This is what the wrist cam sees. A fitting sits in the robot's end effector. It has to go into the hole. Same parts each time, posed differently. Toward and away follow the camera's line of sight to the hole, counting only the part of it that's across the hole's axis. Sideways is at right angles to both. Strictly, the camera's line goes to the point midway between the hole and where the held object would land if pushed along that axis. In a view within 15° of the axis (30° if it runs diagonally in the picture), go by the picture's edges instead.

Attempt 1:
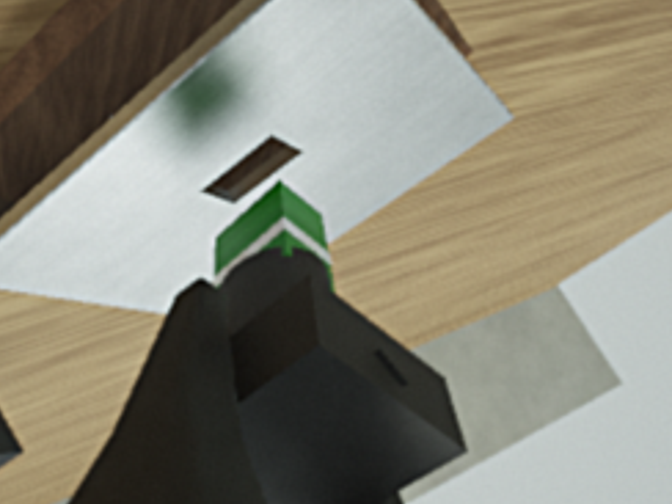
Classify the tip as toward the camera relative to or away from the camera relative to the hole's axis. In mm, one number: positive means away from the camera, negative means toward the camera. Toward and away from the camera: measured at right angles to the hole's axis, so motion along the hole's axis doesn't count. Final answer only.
-1.1
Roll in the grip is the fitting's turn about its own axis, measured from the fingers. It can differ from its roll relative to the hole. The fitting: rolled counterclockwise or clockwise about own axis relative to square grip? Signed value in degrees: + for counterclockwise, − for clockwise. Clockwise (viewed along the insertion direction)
+5
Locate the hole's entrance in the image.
[251, 171]
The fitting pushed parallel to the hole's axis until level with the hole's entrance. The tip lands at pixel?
[243, 172]

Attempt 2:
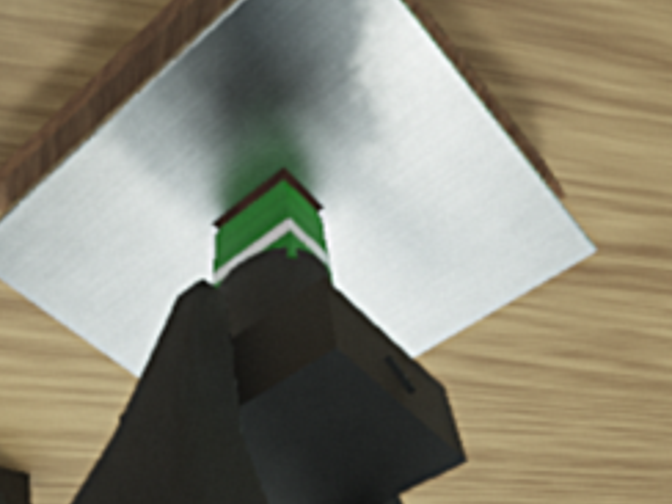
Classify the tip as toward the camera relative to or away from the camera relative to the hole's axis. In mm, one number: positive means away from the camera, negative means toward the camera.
0.0
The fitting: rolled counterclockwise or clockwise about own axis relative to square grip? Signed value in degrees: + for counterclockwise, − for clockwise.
0
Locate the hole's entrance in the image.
[267, 215]
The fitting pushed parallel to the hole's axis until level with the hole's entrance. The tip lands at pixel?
[267, 215]

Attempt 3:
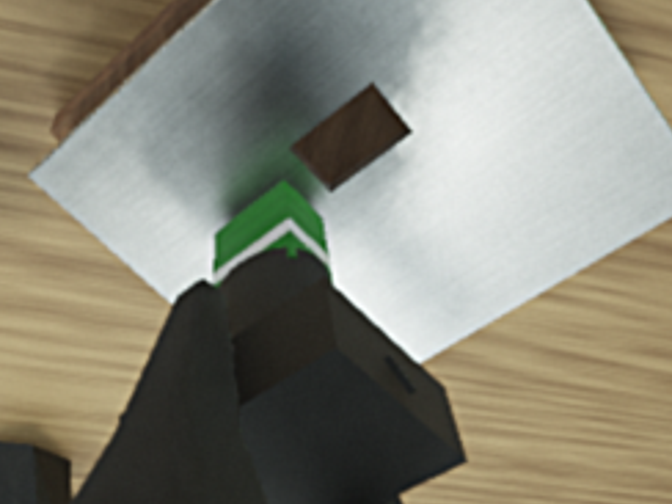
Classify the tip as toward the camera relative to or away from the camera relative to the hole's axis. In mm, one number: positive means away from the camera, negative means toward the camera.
+15.9
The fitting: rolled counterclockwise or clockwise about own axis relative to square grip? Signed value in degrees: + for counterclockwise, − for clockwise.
0
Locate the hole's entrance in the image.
[350, 140]
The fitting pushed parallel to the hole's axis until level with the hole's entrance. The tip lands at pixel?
[268, 217]

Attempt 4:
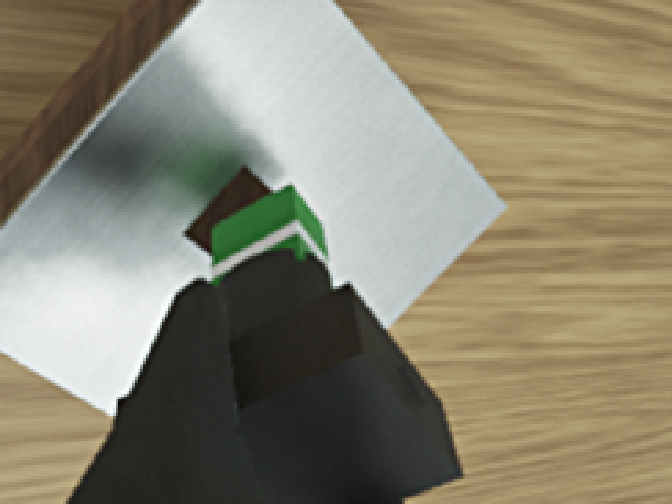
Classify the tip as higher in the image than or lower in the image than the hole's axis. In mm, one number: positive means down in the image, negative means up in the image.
-3.1
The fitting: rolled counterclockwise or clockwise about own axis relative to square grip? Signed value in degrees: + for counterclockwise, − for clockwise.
-8
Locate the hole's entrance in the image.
[233, 217]
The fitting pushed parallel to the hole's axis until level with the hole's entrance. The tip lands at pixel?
[248, 202]

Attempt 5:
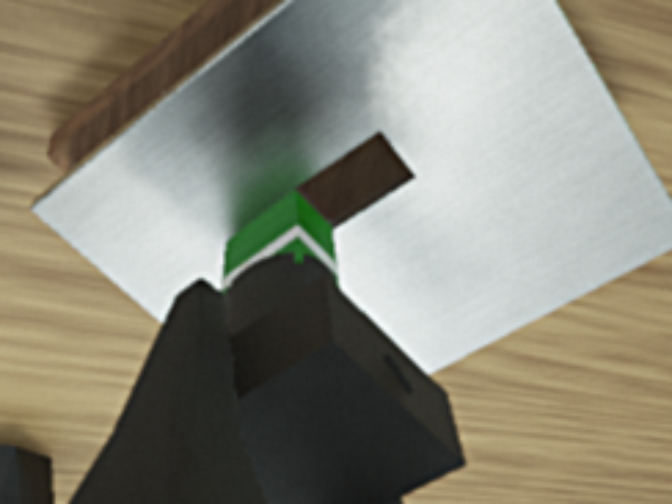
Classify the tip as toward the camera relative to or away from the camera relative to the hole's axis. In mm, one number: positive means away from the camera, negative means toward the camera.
+8.8
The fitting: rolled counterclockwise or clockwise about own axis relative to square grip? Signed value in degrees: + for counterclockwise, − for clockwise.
0
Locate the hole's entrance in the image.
[355, 183]
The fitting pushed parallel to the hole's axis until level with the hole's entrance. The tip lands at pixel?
[278, 232]

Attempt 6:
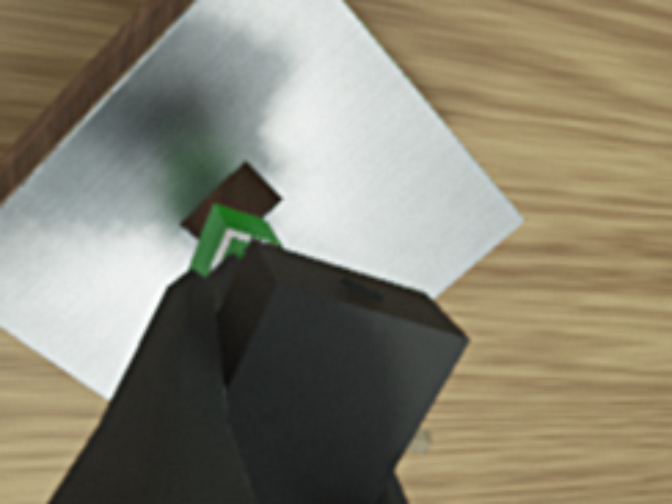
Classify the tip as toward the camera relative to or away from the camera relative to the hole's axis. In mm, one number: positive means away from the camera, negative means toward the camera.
+2.1
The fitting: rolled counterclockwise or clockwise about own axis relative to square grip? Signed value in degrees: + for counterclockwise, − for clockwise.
+23
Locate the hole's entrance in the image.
[232, 211]
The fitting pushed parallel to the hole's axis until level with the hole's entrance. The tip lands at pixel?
[214, 228]

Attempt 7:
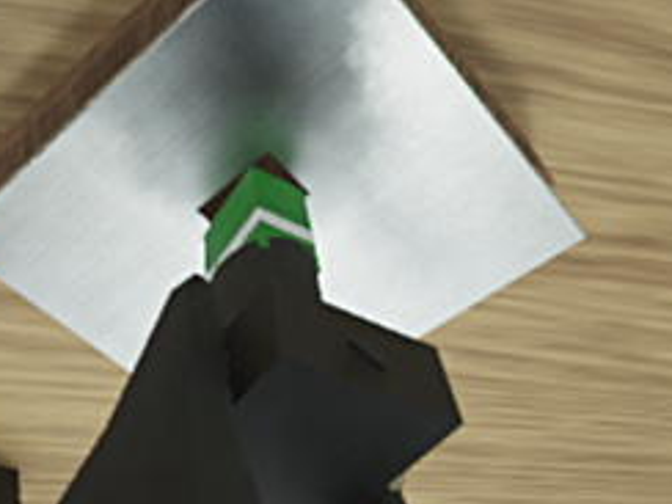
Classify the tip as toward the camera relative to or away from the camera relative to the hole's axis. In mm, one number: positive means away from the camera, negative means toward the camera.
0.0
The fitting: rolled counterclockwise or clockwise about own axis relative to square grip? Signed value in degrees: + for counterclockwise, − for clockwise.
+17
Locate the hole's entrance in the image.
[252, 201]
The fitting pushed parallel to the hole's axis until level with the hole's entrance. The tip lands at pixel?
[251, 202]

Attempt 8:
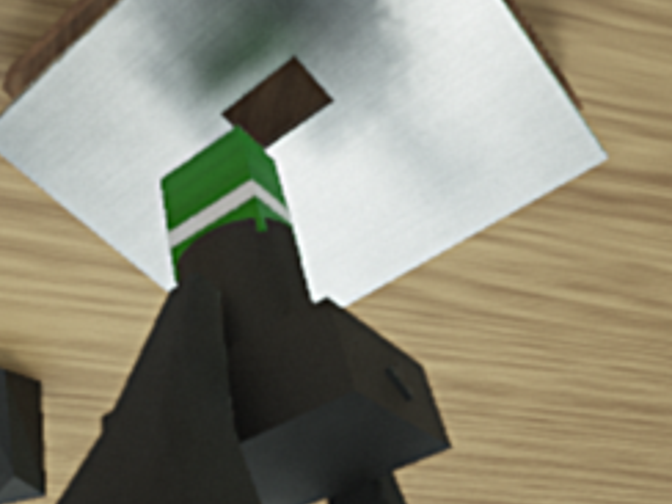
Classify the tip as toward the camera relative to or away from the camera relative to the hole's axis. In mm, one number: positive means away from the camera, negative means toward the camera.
+2.8
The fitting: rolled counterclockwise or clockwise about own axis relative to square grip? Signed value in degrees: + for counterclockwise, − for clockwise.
-5
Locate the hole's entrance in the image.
[276, 107]
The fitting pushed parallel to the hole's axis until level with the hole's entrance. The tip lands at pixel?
[223, 115]
